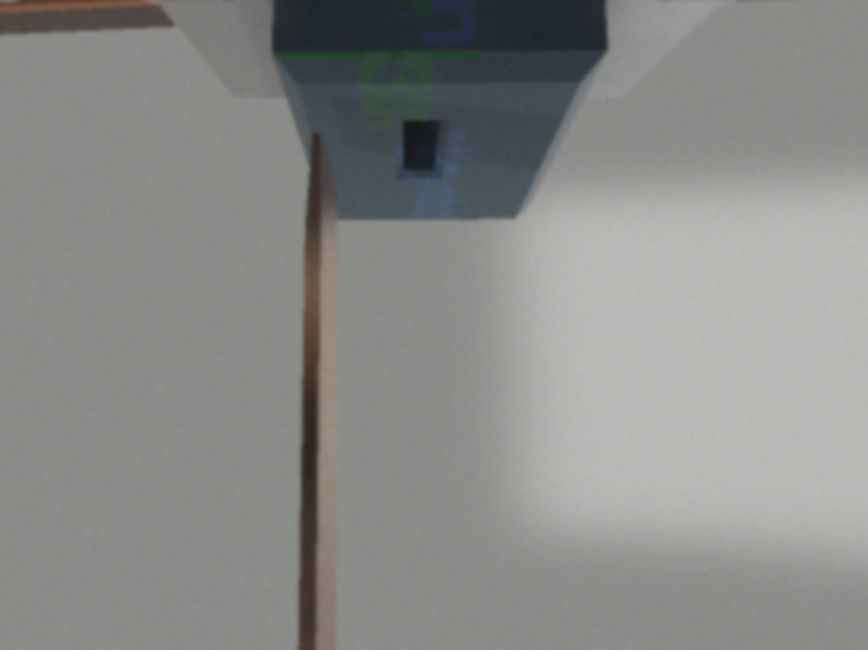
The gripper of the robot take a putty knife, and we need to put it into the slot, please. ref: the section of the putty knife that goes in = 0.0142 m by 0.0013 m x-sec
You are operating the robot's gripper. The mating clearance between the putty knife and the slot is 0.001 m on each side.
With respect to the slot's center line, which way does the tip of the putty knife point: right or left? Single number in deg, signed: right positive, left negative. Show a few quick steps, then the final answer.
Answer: Tip at (324, 155)
30 mm back along its center line: (320, 509)
If it were straight, that would be at (317, 510)
The difference has a component of 2.1 px right
At about 12.42 px/mm, that's 2.1 / 12.42 = 0.2 mm
Its back end leans asin(0.2 / 30) = 0° that way
=> 0

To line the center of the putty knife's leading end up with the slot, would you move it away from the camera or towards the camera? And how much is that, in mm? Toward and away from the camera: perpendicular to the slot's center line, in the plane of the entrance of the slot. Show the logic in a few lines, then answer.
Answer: Tip at (324, 155), slot at (420, 152)
Gap along the axis ≈ 3.1 mm
Pushed straight in, it lands at (325, 122)
Its miss has a component of 29.8 px towards the camera
Scale that way ≈ 3.66 px/mm
Offset = 29.8 / 3.66 = 8.1 mm
=> away, 8.1 mm

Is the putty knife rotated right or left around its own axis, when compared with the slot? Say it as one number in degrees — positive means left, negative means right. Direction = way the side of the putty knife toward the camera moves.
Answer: 1

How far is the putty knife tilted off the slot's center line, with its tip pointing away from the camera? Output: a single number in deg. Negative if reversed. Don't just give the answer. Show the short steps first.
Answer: If it were straight, the putty knife would be seen about 71° from end-on
It's seen about 72° from end-on
Its back end leans 72 - 71 = 1° away from the camera, so its tip points towards the camera
=> -1

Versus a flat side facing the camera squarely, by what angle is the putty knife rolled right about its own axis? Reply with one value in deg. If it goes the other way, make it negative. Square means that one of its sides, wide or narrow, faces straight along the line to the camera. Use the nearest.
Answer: -7
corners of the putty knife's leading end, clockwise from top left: (312, 132), (320, 132), (335, 174), (328, 174)
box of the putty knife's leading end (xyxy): [312, 132, 335, 174]
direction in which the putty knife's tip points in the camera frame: [0.00, -0.98, 0.22]
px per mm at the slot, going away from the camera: 3.4
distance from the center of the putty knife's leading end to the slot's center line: 12.1 mm
